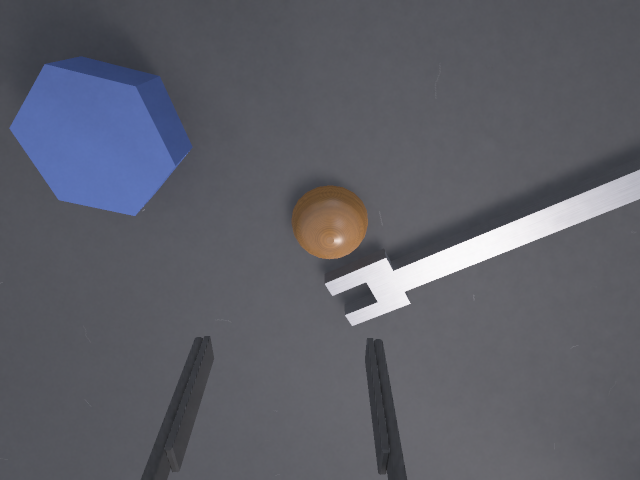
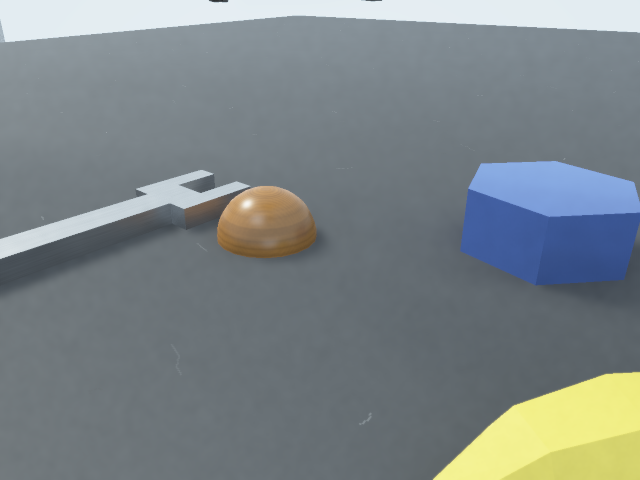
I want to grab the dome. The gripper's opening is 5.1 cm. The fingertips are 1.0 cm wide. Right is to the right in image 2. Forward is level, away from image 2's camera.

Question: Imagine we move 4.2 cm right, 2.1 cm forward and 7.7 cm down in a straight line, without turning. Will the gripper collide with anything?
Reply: No.
